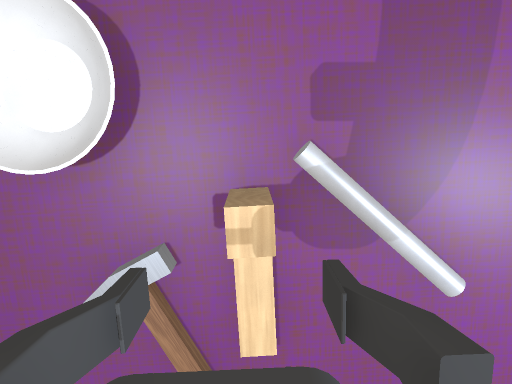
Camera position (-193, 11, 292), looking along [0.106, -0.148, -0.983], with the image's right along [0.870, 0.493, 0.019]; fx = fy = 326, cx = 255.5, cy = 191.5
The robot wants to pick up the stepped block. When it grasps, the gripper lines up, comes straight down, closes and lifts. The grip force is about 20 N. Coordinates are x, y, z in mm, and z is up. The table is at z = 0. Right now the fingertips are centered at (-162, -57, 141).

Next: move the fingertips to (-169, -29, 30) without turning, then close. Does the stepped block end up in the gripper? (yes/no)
yes
